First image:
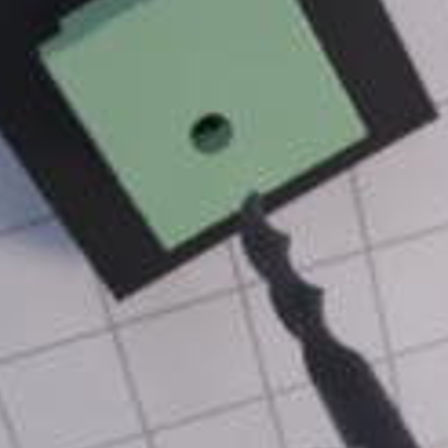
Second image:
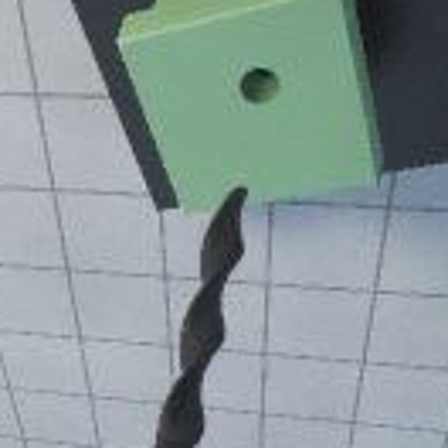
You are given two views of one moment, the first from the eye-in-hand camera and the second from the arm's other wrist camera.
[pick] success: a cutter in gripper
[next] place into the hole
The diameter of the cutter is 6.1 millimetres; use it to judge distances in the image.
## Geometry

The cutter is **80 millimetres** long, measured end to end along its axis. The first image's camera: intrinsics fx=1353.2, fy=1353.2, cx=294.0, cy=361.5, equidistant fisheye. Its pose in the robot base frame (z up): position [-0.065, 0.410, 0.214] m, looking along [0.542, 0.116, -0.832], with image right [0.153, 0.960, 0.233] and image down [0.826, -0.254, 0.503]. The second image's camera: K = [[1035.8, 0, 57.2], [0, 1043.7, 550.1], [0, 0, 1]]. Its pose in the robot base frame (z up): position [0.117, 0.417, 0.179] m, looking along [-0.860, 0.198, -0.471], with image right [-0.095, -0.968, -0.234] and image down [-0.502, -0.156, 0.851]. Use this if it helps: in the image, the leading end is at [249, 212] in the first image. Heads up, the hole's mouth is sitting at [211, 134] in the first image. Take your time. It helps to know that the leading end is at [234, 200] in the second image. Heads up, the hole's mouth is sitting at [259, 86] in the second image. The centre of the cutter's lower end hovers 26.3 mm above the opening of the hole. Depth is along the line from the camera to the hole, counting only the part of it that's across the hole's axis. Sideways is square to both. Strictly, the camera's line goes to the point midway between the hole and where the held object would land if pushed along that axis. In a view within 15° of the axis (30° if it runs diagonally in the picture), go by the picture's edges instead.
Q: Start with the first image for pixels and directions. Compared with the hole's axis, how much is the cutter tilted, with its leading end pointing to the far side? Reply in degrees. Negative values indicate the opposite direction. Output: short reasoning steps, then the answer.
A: If it were straight, the cutter would be seen about 27° from end-on
It's seen about 26° from end-on
Its back end leans 27 - 26 = 1° to the near side, so its leading end points to the far side
Answer: 1
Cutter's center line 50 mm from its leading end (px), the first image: [361, 410]
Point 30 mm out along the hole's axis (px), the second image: [230, 221]
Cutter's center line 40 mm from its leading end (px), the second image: [181, 426]
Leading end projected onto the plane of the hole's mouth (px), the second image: [260, 82]
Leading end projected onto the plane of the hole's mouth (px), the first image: [212, 138]
